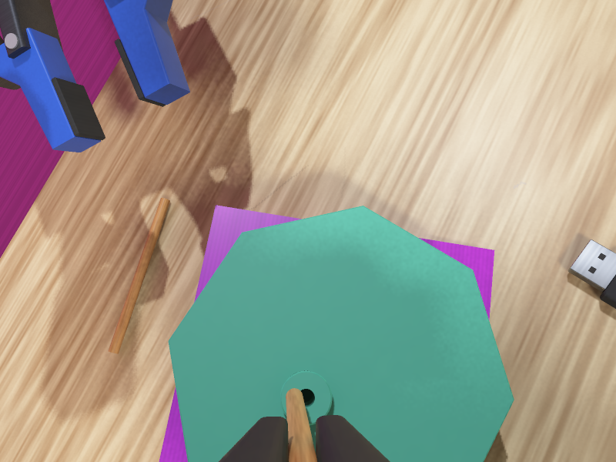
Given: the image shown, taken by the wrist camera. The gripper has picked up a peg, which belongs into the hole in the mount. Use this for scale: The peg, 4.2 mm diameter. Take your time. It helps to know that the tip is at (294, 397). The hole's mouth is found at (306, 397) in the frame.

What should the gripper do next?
Tilt the peg's rear end 2.1 degrees left and 7.7 degrees up in the image, pivoting on its tip. Shift the peg 2.9 mm right. Then guide it straight in.
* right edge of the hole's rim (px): (314, 397)
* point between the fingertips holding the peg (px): (302, 439)
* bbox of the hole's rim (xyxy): [297, 388, 314, 407]
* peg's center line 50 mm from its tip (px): (302, 455)
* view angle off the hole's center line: 2.2 degrees
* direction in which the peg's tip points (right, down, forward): [-0.05, 0.13, 0.99]
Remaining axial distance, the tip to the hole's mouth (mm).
Hard to tell when looking along the axis: about 0 to 14 mm. A side view would settle it.
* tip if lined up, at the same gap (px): (306, 399)
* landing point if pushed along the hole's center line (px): (294, 396)
